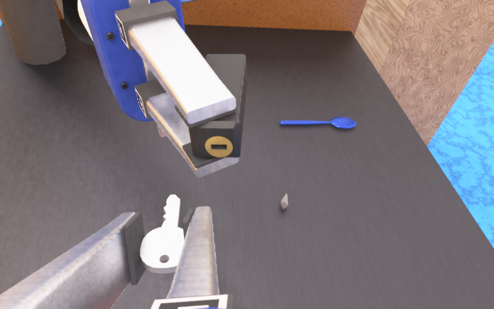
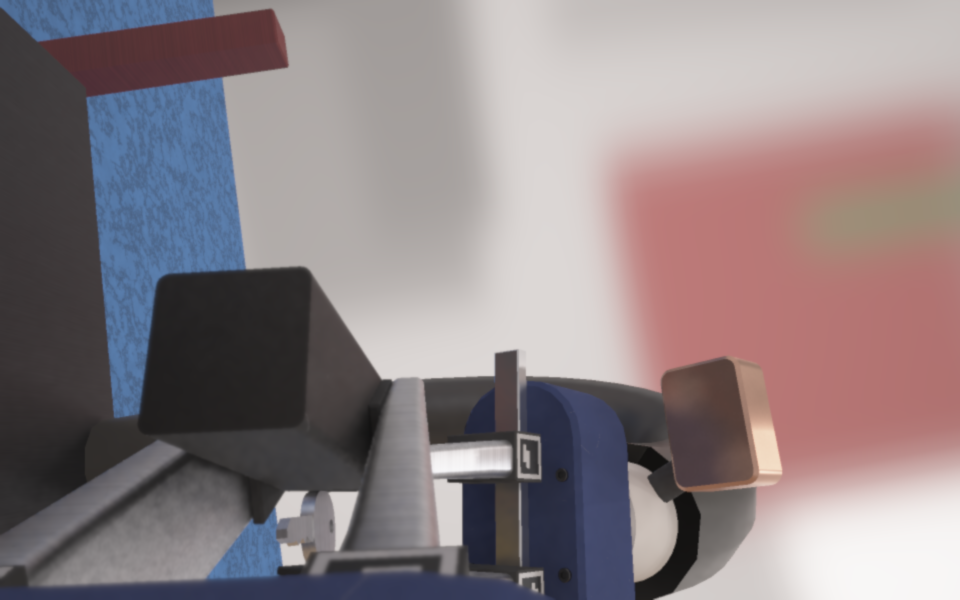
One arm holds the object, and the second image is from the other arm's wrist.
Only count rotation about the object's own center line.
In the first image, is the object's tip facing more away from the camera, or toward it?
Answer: Away

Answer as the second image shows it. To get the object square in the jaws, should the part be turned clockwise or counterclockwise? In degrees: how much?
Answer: Clockwise, 6 degrees

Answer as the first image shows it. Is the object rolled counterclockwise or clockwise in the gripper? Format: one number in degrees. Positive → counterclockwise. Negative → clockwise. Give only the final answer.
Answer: -6
